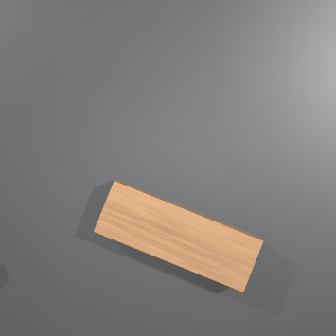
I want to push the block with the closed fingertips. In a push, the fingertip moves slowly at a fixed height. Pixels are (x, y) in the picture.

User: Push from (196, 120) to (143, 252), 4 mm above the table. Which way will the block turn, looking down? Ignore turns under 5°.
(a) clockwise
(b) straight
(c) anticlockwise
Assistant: c
